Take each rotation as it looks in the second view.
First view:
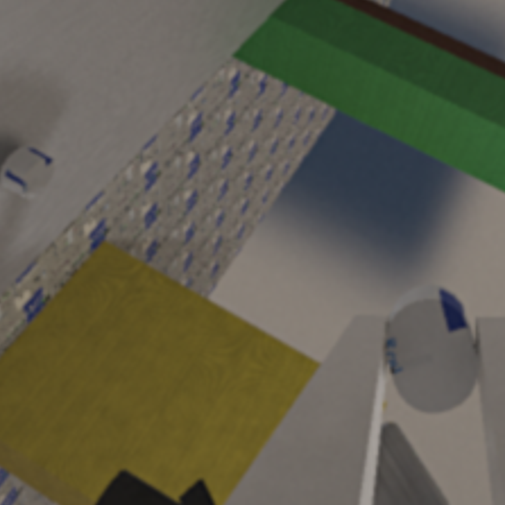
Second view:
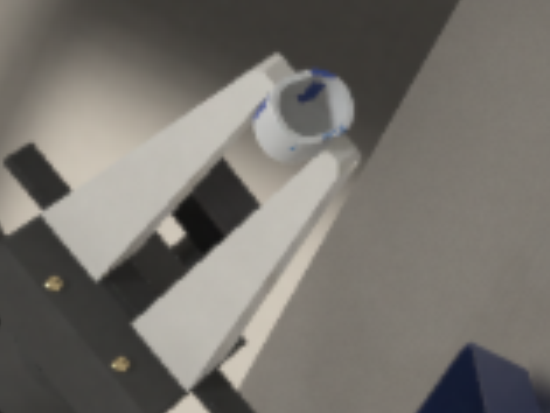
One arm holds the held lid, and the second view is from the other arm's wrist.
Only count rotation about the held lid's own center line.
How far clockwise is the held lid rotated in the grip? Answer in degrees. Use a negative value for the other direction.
+16
